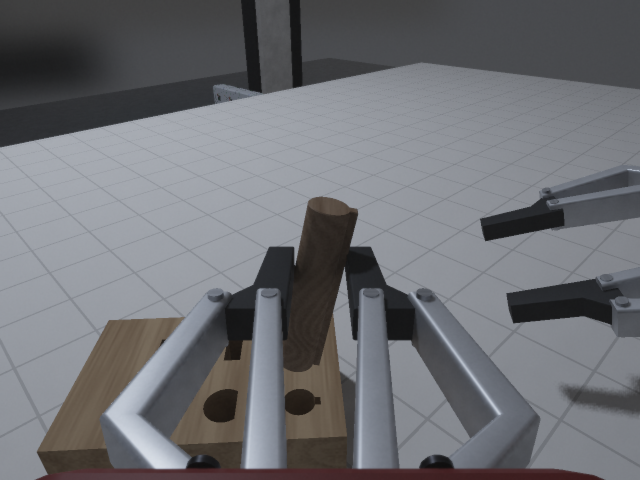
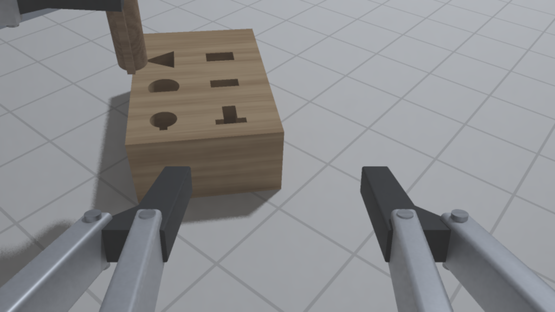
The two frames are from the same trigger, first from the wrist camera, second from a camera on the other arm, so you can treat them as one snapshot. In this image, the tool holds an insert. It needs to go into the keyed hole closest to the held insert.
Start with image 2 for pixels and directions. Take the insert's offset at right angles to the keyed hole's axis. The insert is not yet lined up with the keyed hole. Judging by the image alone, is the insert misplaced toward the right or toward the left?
Toward the left

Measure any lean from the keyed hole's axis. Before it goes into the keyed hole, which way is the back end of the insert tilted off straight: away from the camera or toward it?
The back end is tilted 12° toward the camera.
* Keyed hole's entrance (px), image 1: (299, 401)
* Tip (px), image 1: (295, 359)
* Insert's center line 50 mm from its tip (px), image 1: (318, 253)
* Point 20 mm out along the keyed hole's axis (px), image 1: (297, 370)
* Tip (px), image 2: (132, 61)
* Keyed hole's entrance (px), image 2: (163, 119)
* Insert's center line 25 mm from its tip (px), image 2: (124, 20)
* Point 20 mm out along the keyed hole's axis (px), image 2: (158, 89)
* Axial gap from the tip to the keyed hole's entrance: 37 mm
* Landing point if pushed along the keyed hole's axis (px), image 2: (144, 120)
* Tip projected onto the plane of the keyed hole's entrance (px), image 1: (298, 420)

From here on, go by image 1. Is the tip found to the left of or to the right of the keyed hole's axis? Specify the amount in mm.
Left, 1 mm

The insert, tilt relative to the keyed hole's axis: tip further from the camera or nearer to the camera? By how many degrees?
Nearer, 1°
